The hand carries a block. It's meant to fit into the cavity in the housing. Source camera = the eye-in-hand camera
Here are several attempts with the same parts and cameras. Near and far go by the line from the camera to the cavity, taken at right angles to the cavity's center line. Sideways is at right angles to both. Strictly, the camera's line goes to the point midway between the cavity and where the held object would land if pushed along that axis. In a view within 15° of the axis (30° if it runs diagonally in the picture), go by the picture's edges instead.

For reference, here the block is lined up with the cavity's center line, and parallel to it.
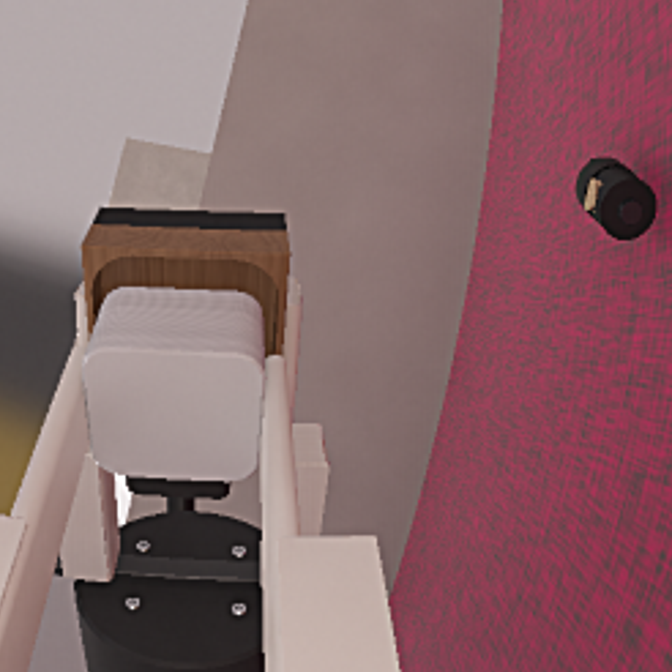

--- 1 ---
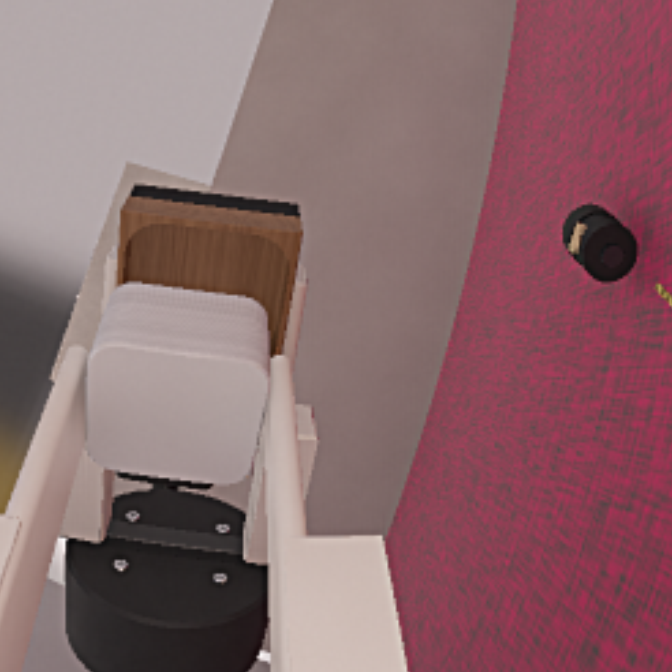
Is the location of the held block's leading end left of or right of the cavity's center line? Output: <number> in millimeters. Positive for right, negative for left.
-2.5
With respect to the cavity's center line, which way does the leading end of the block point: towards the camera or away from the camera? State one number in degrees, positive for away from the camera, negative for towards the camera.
-3
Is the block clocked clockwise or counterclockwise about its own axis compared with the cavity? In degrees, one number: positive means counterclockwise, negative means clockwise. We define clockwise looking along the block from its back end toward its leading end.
-1

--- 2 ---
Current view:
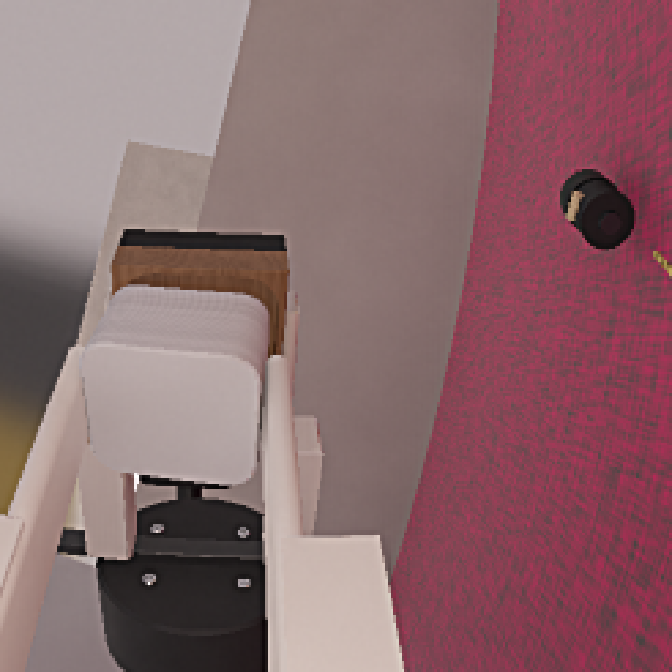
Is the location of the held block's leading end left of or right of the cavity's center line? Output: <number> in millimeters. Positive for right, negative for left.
-1.9
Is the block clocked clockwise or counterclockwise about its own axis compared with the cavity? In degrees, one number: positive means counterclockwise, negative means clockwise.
1

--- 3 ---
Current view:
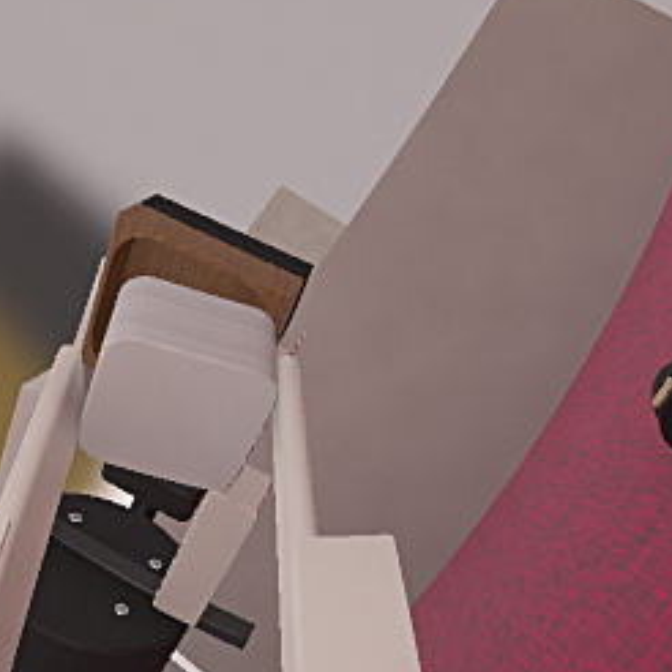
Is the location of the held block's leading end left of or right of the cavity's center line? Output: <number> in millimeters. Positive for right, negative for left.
4.9
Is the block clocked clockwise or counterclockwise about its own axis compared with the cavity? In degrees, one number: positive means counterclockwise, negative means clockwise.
-1

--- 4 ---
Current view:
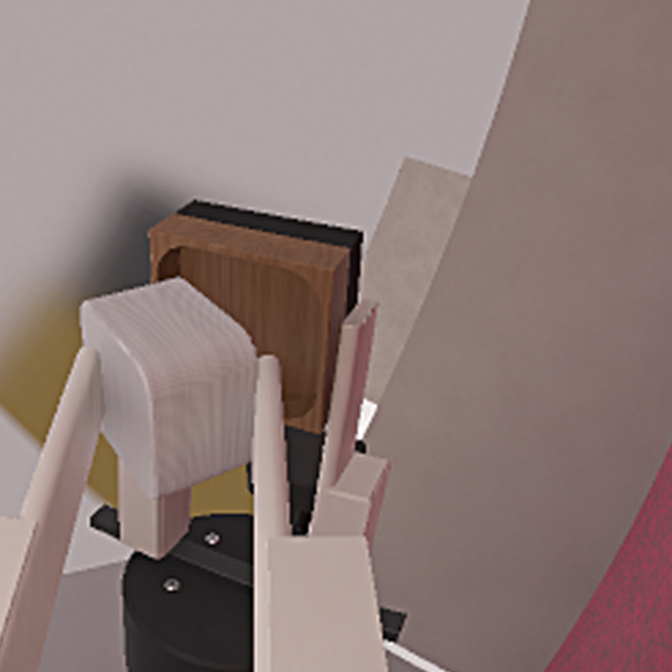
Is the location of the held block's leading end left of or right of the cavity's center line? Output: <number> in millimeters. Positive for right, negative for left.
1.4
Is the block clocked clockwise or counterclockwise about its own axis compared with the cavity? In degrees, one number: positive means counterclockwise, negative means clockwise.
0
